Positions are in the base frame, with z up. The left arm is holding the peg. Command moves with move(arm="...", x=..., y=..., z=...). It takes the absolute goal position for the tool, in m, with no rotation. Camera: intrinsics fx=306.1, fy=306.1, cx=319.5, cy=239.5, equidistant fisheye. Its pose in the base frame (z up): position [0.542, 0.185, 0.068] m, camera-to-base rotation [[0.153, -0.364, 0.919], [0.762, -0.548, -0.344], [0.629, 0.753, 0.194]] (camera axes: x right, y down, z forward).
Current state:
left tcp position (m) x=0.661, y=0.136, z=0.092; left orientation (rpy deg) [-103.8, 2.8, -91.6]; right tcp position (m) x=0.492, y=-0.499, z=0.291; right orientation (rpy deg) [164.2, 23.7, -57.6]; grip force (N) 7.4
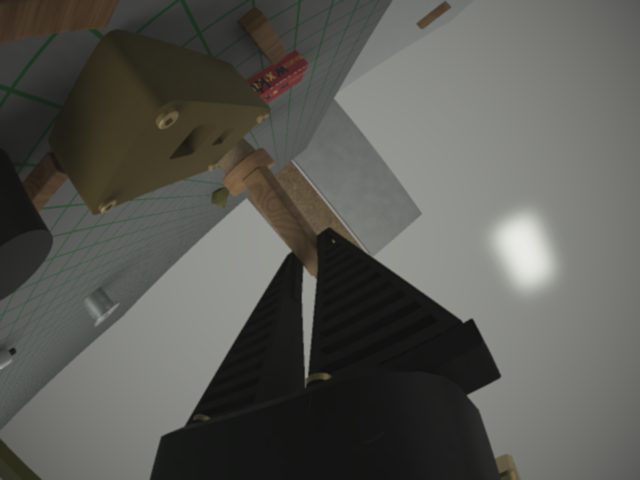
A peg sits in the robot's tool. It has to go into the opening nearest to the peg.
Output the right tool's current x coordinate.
0.492
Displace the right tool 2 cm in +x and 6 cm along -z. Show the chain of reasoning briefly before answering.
Now at x=0.492, y=-0.499, z=0.291
Move by x=0.020, y=0.000, z=-0.060
x: 0.492 + 0.020 = 0.512
y: -0.499 + 0.000 = -0.499
z: 0.291 - 0.060 = 0.231
Final answer: move(arm="right", x=0.512, y=-0.499, z=0.231)
